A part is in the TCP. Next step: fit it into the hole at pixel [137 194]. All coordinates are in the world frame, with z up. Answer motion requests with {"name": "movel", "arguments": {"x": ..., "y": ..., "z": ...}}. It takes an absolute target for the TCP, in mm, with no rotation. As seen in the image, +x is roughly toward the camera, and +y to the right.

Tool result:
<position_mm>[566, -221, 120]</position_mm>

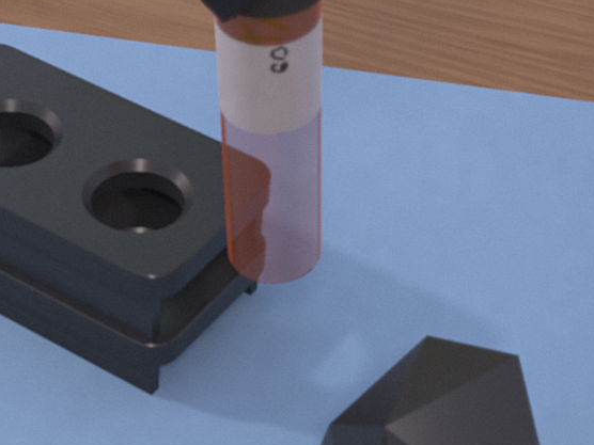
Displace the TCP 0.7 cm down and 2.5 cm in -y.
{"name": "movel", "arguments": {"x": 566, "y": -246, "z": 113}}
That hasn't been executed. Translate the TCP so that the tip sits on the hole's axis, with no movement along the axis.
{"name": "movel", "arguments": {"x": 540, "y": -252, "z": 120}}
